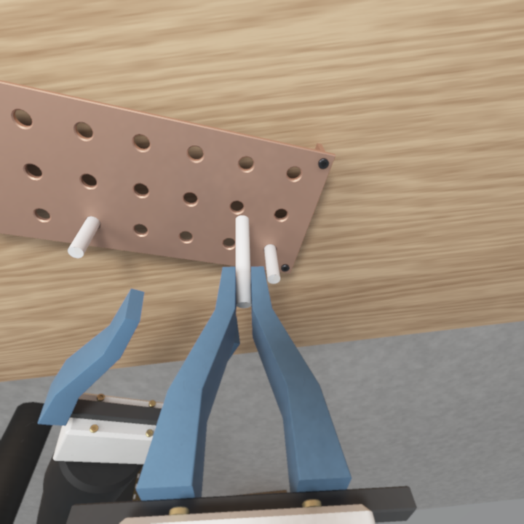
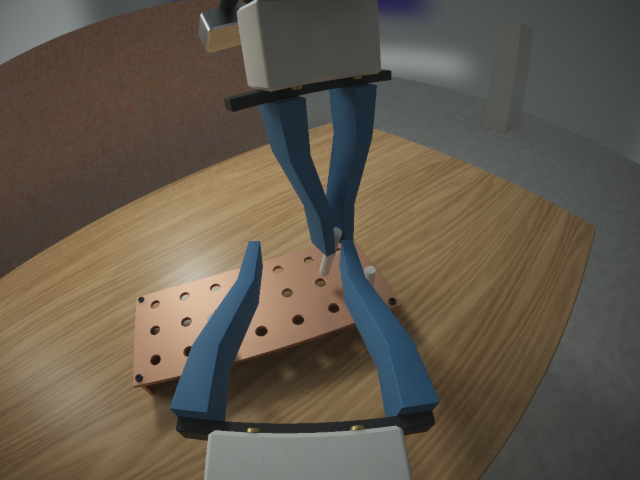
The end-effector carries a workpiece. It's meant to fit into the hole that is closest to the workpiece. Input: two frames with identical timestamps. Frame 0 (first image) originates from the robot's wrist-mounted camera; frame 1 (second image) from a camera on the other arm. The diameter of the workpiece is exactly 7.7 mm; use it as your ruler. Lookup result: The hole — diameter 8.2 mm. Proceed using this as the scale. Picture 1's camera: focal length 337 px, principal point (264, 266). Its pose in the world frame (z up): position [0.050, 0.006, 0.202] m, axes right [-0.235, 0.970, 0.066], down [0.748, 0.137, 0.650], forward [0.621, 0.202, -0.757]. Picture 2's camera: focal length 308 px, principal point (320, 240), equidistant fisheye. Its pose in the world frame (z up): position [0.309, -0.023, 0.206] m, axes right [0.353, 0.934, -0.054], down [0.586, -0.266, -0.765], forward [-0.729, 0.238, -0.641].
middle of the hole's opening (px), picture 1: (237, 207)
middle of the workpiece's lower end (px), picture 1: (242, 219)
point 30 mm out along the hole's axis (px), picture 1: (237, 236)
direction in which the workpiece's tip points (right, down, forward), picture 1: [-0.05, -0.86, 0.50]
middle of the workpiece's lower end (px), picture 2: (324, 271)
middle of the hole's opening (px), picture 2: (320, 282)
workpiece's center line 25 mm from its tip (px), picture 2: (329, 255)
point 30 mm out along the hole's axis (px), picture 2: (318, 254)
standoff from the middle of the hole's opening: 1.13 cm
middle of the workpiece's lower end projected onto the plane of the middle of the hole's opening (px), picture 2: (324, 281)
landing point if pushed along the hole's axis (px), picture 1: (241, 209)
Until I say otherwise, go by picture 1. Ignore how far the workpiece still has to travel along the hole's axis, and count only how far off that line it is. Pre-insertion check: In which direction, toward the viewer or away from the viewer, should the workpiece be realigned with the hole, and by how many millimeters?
Toward the viewer, 1.4 mm
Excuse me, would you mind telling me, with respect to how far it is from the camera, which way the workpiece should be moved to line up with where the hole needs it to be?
Nearer the camera
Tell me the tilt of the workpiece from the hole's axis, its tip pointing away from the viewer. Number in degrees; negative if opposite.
-19
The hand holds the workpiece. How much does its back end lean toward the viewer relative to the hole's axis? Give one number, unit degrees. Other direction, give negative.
-19
